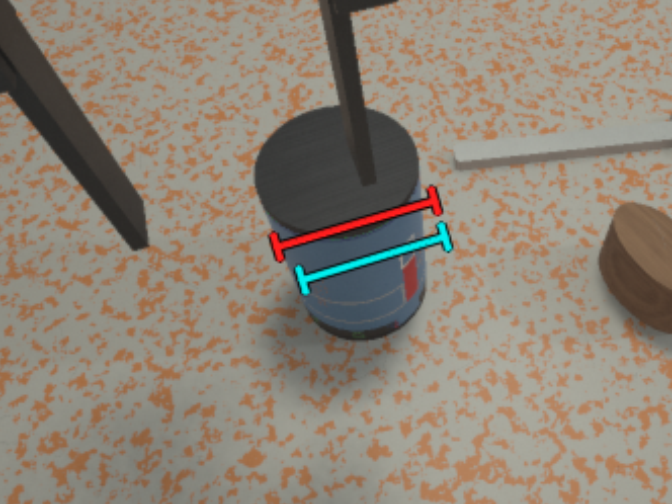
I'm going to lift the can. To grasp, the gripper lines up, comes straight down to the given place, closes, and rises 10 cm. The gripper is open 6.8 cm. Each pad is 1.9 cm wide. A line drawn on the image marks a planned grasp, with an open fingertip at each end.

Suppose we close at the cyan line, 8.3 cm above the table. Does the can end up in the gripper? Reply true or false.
false
